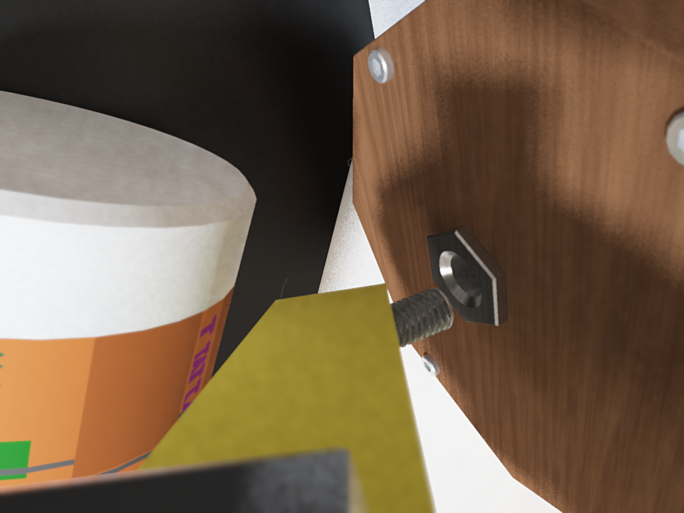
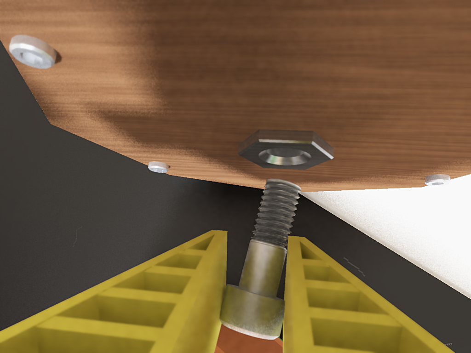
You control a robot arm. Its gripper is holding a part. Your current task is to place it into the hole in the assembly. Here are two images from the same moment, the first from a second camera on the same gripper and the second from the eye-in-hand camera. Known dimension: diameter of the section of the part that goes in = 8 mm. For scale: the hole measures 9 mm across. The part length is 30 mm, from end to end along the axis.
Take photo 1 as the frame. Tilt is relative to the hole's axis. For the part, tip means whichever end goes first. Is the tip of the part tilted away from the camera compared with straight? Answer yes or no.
yes
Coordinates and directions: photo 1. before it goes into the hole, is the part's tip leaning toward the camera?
no
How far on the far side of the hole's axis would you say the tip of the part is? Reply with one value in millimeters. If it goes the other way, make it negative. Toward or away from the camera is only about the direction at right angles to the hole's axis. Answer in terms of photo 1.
-2.6
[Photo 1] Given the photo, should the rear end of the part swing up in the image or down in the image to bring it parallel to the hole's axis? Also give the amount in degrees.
Down, 7 deg
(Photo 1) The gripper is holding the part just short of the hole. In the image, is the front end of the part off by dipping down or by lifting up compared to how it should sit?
down
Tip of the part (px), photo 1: [440, 307]
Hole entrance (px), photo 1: [459, 279]
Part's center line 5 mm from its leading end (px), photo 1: [417, 316]
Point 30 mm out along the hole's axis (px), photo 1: [322, 357]
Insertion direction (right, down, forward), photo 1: [0.85, -0.43, 0.30]
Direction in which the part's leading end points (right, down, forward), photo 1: [0.87, -0.28, 0.40]
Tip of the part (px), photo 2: [283, 184]
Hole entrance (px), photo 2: [284, 157]
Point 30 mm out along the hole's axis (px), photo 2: [277, 293]
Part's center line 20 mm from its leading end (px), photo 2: [260, 277]
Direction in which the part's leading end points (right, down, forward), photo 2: [0.26, -0.93, 0.24]
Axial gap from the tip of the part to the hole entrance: 7.5 mm
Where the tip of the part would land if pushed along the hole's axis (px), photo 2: [285, 151]
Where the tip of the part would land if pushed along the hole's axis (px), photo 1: [473, 289]
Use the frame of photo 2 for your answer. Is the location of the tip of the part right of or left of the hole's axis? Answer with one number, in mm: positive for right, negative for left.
0.1
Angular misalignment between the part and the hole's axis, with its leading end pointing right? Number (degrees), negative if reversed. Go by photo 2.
11
